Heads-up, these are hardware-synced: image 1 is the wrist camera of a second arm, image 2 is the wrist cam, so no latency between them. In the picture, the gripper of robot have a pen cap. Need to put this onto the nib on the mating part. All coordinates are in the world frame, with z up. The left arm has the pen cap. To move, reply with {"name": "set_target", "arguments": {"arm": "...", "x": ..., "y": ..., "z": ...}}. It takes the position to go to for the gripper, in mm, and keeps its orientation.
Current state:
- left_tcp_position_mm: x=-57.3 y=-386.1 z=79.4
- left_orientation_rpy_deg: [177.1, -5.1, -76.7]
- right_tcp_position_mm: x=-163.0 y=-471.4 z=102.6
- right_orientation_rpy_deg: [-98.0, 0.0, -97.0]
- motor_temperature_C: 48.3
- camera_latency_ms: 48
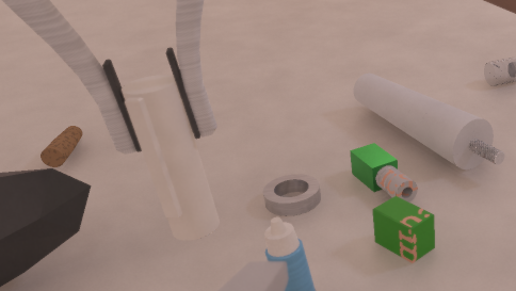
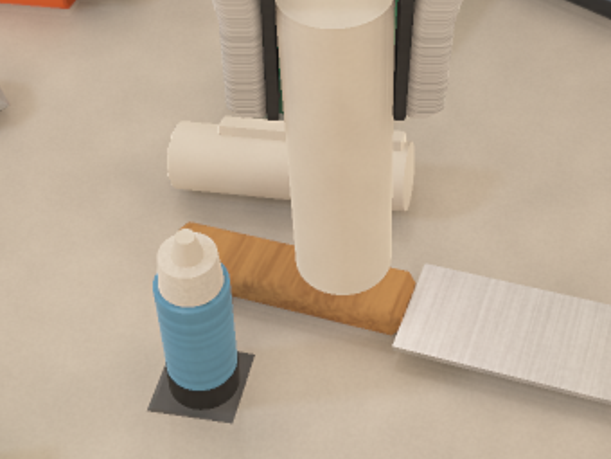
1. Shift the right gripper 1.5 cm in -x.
{"name": "set_target", "arguments": {"arm": "right", "x": -178.0, "y": -471.4, "z": 102.6}}
